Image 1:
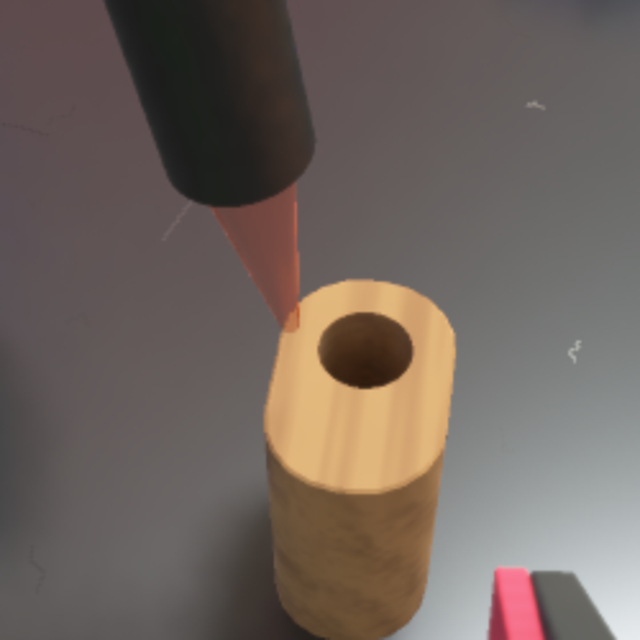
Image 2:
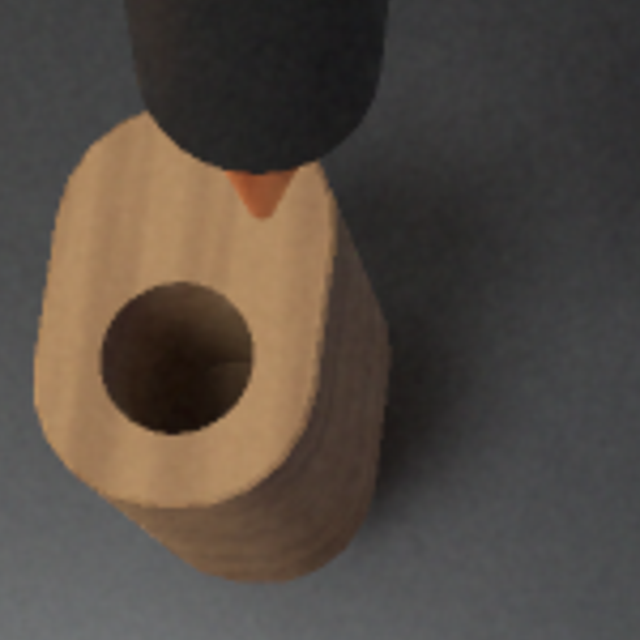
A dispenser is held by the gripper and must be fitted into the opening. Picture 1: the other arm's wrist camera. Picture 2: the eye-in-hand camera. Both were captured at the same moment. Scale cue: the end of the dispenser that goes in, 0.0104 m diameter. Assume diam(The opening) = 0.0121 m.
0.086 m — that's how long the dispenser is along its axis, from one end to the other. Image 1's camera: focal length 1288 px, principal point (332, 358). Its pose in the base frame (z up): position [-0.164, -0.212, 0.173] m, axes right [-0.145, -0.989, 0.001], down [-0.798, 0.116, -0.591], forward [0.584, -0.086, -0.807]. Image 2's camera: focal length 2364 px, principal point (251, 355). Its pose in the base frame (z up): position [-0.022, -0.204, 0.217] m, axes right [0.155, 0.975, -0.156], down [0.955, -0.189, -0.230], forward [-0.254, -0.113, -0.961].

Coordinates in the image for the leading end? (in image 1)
(290, 325)

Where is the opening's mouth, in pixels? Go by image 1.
(365, 349)

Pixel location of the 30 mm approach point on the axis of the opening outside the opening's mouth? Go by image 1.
(371, 182)

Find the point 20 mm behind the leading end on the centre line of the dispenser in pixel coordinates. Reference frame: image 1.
(256, 208)

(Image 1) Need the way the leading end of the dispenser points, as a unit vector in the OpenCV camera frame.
[0.14, 0.57, 0.81]

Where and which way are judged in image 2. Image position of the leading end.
(261, 205)

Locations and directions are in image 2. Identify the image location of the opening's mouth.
(176, 357)

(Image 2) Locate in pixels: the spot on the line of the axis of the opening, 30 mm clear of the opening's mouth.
(90, 252)

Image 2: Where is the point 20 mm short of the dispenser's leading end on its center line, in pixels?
(259, 107)

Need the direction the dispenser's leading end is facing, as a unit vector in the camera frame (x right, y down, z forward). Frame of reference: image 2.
[0.01, 0.25, 0.97]

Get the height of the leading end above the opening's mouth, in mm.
14.4

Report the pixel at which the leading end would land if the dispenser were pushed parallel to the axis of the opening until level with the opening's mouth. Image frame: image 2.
(290, 259)

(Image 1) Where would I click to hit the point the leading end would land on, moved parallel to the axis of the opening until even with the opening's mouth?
(293, 397)

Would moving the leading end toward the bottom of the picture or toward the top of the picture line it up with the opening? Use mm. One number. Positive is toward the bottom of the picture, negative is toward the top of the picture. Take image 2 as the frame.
7.5

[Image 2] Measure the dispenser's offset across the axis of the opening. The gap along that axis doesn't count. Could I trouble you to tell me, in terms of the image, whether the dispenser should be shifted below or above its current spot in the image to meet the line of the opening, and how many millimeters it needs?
Below, 7.5 mm

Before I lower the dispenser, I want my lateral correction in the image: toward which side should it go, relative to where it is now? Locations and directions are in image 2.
The left.

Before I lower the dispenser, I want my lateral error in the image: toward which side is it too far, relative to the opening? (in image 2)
The right.

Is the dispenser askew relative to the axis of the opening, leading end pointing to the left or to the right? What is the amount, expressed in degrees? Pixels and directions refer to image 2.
8 degrees left

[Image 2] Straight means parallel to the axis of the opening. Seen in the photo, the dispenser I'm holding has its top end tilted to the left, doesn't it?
No

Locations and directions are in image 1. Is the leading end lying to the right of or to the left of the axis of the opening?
left

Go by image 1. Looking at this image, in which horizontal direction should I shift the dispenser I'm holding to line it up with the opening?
To the right.
